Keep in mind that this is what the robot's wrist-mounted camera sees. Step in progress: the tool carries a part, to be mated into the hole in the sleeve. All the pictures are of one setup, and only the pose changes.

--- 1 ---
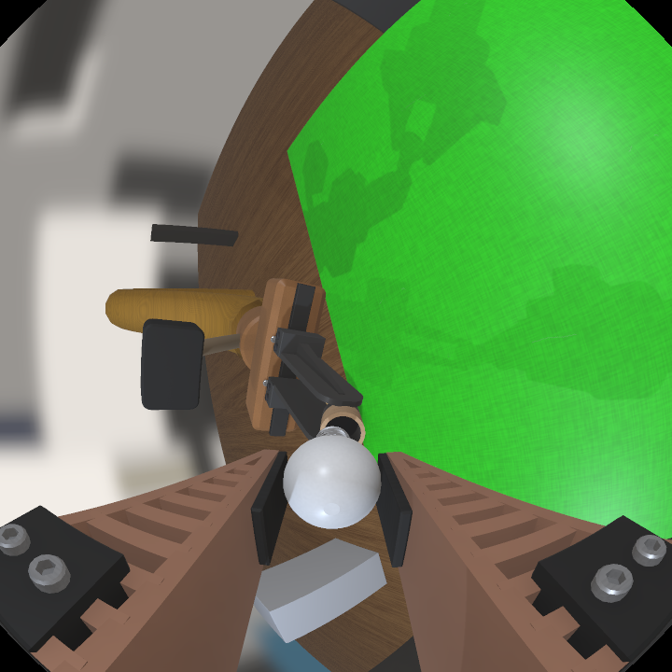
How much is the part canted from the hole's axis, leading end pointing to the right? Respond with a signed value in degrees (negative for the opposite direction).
0.0
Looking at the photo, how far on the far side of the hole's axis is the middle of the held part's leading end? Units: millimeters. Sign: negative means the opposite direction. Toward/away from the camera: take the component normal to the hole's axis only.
+0.3

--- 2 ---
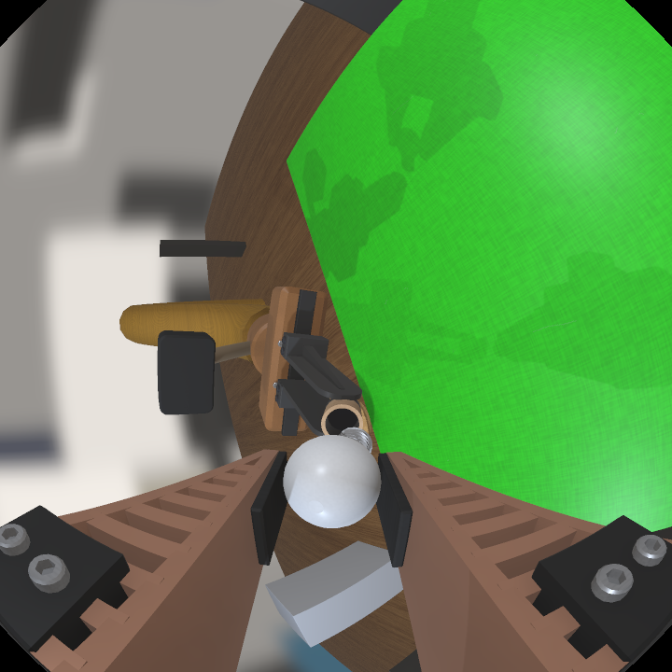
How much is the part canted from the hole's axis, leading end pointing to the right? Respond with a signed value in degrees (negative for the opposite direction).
+13.2
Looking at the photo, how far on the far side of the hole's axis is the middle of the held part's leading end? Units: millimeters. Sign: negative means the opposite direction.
+1.4

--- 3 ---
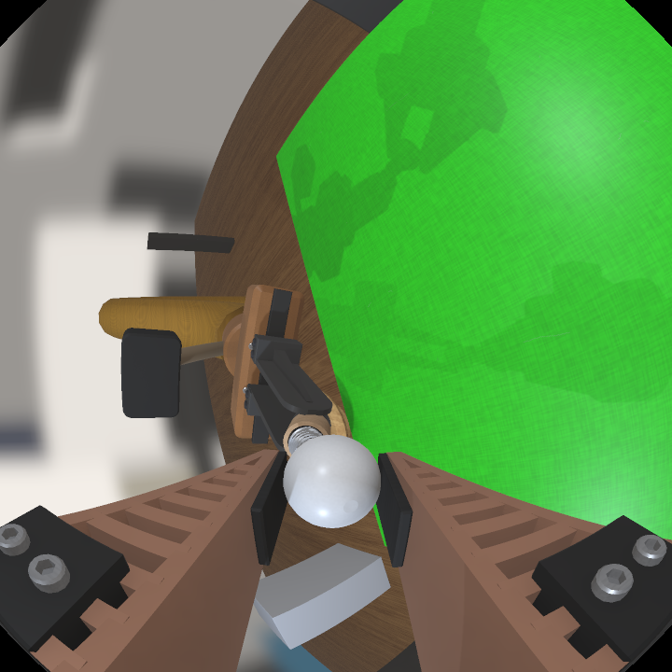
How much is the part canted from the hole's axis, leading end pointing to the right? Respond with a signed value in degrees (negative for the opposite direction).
-19.2
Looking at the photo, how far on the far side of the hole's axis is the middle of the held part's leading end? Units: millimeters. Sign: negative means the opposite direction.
-1.9

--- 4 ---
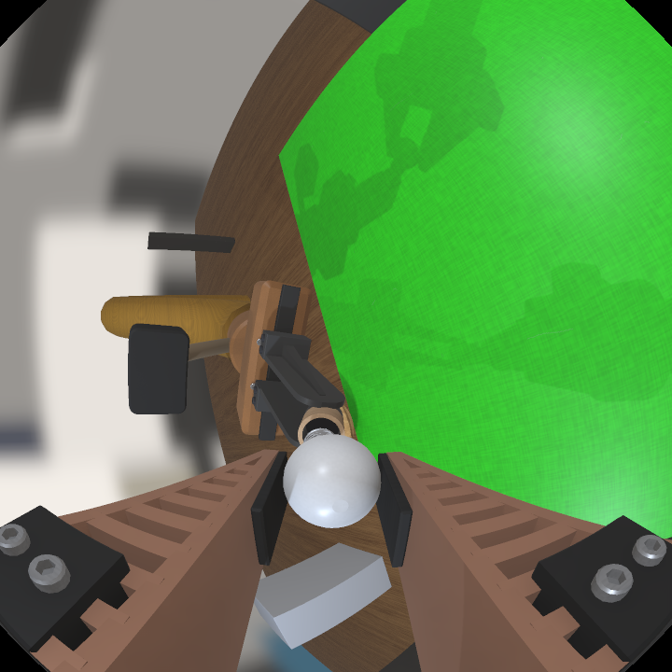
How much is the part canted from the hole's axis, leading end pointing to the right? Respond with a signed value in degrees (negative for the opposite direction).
-8.5
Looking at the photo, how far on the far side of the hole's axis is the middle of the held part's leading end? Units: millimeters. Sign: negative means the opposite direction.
+2.1

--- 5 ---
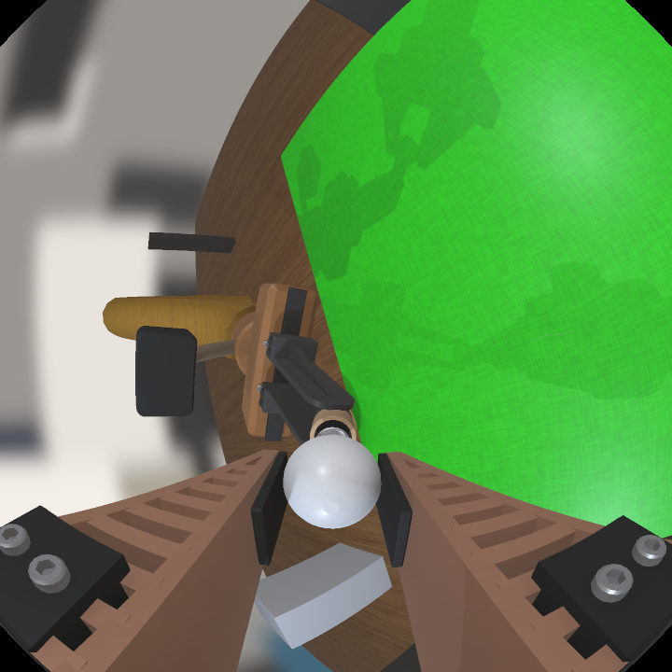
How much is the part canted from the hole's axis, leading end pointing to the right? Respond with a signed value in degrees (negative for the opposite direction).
0.0
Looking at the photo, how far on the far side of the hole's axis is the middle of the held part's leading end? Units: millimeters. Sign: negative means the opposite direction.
0.0

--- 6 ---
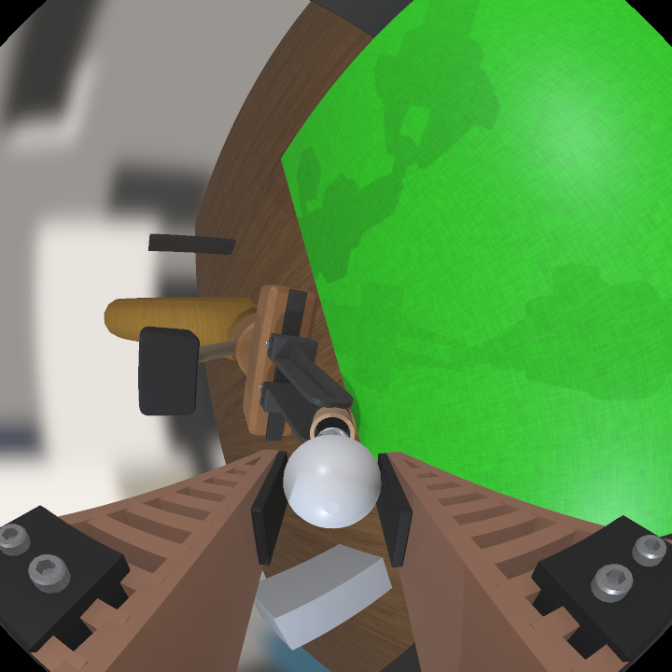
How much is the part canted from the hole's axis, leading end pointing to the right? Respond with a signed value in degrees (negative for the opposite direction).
0.0
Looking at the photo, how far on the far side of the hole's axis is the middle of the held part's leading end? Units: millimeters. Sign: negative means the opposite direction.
+0.3

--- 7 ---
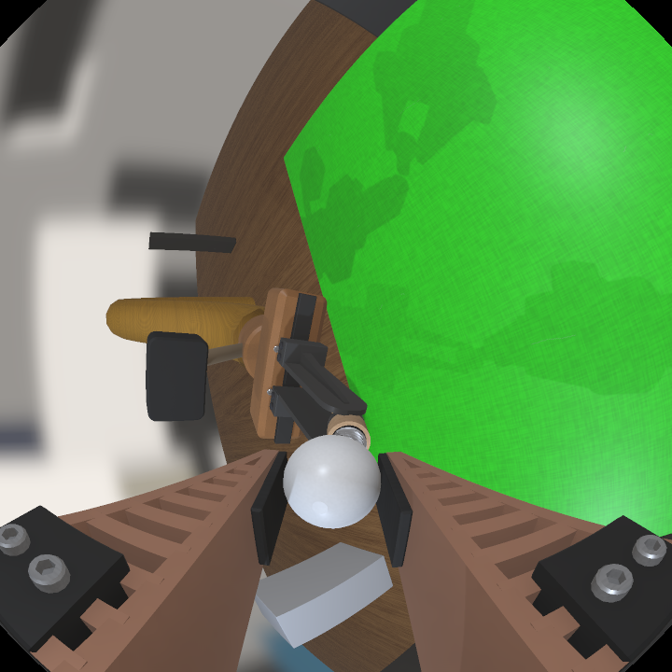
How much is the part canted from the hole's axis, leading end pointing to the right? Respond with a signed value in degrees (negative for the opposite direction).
+11.9
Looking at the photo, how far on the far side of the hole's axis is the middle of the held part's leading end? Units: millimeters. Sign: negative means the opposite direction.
-3.9

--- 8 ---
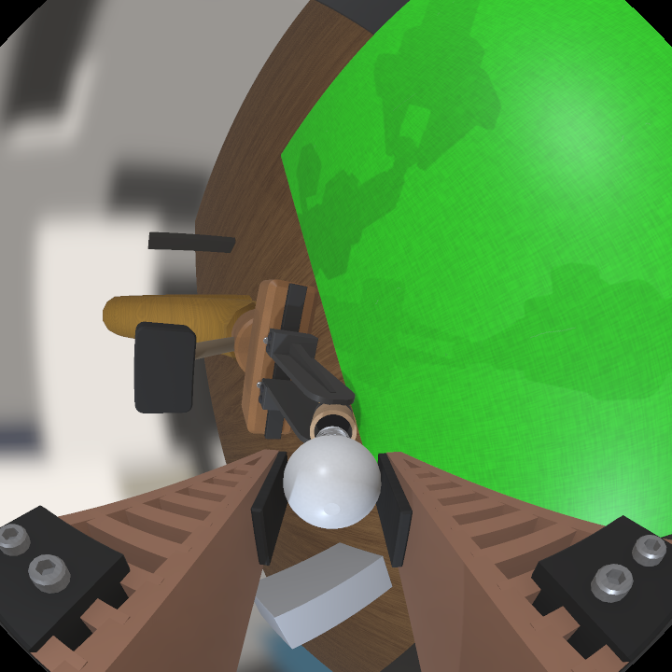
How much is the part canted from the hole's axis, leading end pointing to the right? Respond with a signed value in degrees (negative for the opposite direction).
0.0
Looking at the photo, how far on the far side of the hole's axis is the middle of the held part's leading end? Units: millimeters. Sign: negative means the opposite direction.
+2.3
